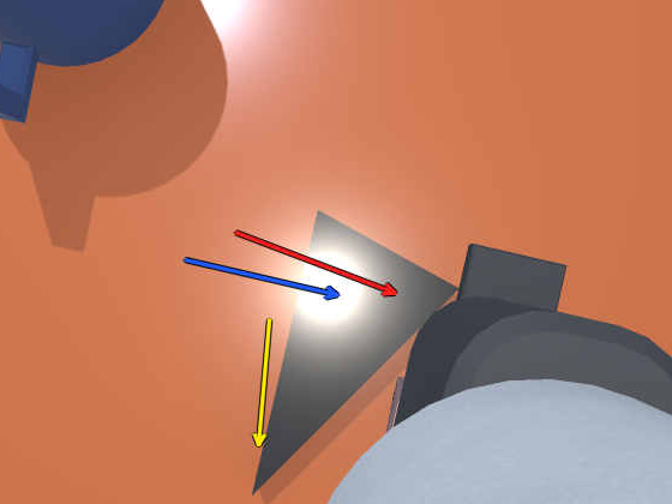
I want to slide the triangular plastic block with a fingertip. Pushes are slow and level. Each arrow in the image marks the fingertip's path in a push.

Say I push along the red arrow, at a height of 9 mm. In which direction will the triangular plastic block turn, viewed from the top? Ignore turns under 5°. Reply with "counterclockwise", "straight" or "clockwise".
clockwise
